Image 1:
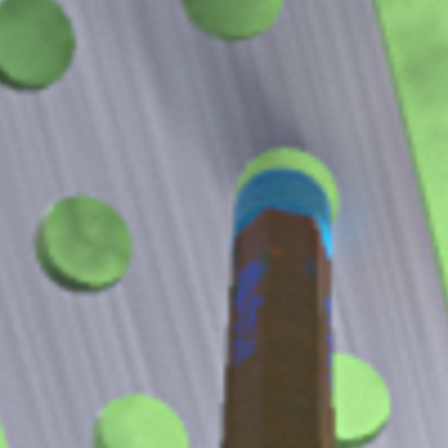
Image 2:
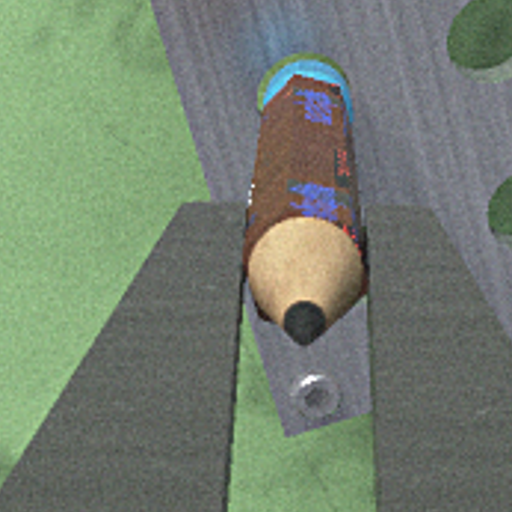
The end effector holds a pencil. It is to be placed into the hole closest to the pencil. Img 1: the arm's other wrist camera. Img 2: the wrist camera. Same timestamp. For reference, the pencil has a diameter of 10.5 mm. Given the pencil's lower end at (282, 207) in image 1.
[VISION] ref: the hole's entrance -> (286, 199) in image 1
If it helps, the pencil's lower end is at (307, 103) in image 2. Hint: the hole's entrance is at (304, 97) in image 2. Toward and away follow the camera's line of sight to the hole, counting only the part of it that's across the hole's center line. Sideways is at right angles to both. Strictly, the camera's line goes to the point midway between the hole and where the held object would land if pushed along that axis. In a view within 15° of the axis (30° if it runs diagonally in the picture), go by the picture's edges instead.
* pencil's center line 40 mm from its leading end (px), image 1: (279, 395)
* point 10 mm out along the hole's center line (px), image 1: (270, 220)
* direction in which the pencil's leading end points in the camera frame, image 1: [0.01, -0.62, 0.79]
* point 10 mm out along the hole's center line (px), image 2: (318, 129)
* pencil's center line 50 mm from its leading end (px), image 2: (306, 187)
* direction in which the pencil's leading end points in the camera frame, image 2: [0.01, -0.25, 0.97]
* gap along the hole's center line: 2.7 mm
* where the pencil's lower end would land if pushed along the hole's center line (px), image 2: (304, 95)
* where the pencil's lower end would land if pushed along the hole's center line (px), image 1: (286, 202)
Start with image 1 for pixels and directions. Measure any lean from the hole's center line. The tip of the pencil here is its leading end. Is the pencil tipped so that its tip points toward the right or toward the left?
Its tip points toward the left.
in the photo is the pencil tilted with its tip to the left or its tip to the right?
left
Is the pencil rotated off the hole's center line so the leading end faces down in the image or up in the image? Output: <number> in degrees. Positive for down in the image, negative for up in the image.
-12.9
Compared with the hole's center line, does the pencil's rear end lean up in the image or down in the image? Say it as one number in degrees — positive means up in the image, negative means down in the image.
-12.9
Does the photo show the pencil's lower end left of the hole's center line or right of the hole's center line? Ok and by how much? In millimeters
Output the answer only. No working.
0.0 mm
